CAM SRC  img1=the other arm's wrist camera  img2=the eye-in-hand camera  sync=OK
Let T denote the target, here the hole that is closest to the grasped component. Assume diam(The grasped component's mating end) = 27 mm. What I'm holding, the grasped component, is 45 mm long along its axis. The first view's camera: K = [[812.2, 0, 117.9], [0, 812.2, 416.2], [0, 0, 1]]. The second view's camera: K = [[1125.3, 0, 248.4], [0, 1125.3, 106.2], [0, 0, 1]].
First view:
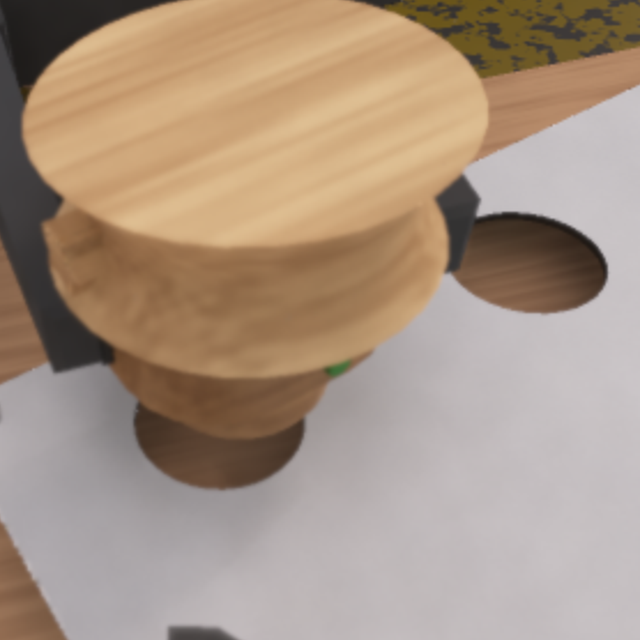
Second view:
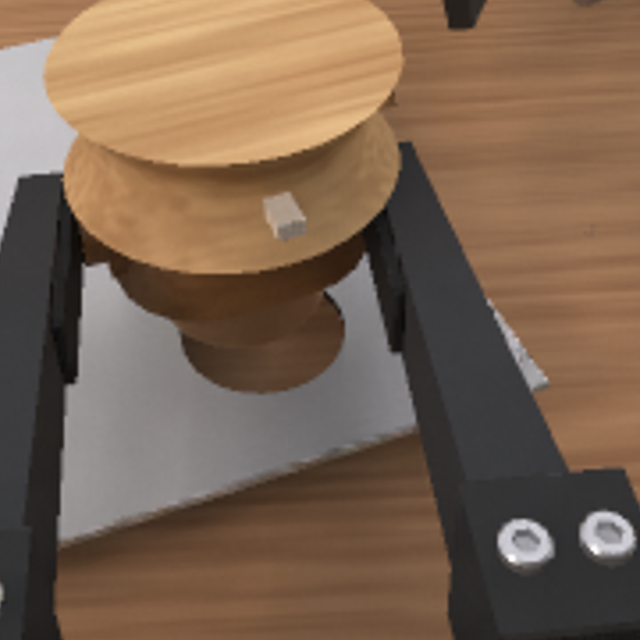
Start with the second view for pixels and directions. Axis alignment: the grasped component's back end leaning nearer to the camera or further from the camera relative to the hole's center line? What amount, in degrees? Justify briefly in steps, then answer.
Leading end at (241, 287)
30 mm back along its center line: (229, 139)
If it were straight, that would be at (229, 139)
The difference has a component of 0.0 px further from the camera
At about 4.15 px/mm, that's 0.0 / 4.15 = 0.0 mm
Its back end leans asin(0.0 / 30) = 0° that way
So: 0°
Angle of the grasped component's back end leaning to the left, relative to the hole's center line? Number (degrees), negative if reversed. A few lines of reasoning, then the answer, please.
Leading end at (241, 287)
30 mm back along its center line: (229, 139)
If it were straight, that would be at (229, 139)
The difference has a component of 0.0 px to the right
At about 6.88 px/mm, that's 0.0 / 6.88 = 0.0 mm
Its back end leans asin(0.0 / 30) = 0° that way
So: 0
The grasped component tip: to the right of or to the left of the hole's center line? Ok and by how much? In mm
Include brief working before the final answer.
Leading end at (241, 287), hole at (262, 328)
Gap along the axis ≈ 10.1 mm
Pushed straight in, it lands at (244, 331)
Its miss has a component of 18.0 px to the left
Scale that way ≈ 6.02 px/mm
Offset = 18.0 / 6.02 = 3.0 mm
So: Left, 3.0 mm
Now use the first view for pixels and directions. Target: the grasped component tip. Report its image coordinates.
(237, 371)
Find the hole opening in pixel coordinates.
(218, 418)
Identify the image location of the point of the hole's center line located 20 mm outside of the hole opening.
(219, 331)
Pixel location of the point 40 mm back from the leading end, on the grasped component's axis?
(245, 137)
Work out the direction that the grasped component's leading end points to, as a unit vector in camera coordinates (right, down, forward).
[0.09, 0.62, 0.78]
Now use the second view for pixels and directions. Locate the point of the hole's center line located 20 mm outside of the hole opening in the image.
(256, 239)
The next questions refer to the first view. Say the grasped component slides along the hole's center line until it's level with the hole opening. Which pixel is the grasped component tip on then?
(235, 412)
